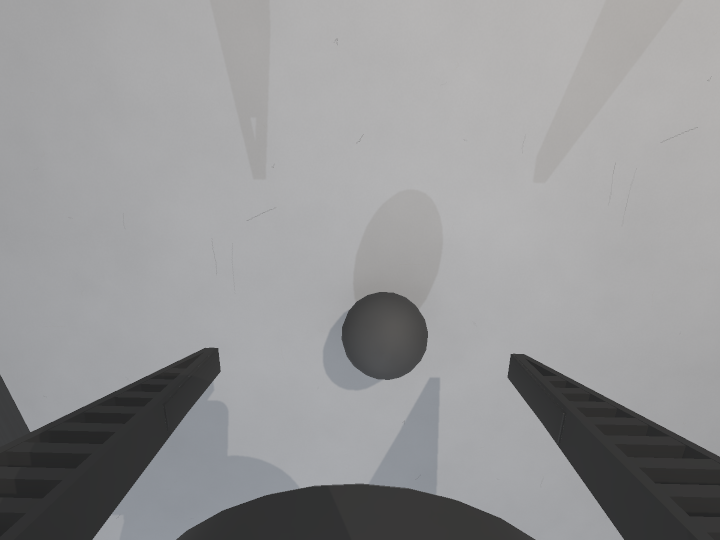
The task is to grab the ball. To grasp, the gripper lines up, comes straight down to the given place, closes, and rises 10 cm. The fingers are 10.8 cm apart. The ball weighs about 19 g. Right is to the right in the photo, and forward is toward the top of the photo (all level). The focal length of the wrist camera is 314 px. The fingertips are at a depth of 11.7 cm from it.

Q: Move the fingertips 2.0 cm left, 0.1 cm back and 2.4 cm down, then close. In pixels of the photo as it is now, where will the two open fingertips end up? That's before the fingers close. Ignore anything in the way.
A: (199, 334) and (439, 339)

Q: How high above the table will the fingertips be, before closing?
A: 2.3 cm

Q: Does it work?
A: Yes
